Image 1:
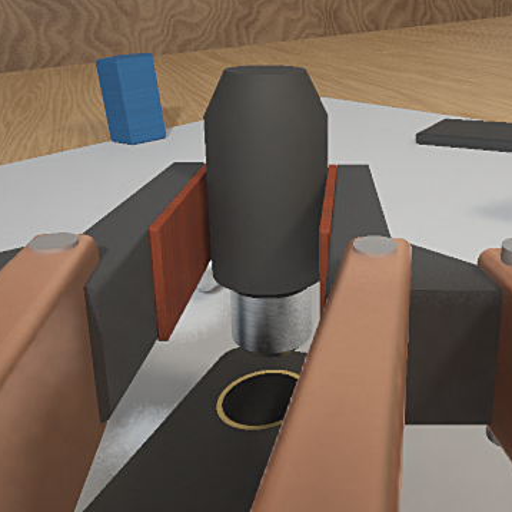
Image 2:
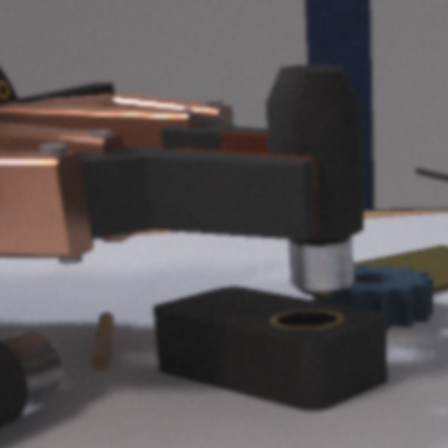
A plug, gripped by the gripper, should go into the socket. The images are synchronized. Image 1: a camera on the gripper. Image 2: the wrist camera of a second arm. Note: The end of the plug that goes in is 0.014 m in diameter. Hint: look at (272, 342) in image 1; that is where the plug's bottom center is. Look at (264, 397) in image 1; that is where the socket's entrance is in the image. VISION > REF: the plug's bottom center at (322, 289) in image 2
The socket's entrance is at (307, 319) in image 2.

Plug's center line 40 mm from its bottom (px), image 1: (266, 116)
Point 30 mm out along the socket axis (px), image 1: (241, 237)
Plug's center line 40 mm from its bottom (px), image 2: (313, 105)
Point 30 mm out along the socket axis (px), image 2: (301, 186)
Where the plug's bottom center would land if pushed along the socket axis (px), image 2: (324, 323)
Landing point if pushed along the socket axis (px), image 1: (277, 380)

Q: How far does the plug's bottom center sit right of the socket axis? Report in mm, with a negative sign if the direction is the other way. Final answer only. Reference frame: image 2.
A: 3.7

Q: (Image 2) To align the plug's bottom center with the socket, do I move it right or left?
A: Left

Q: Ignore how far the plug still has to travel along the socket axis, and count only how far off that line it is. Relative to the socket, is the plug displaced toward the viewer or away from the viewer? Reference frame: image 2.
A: Toward the viewer

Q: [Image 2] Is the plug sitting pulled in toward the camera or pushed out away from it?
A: Pulled in toward the camera, 3.6 mm.

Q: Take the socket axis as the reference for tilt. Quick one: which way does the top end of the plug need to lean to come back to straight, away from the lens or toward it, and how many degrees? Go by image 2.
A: Away from the lens, 5°

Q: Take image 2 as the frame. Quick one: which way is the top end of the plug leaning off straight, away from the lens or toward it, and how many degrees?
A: Toward the lens, 5°
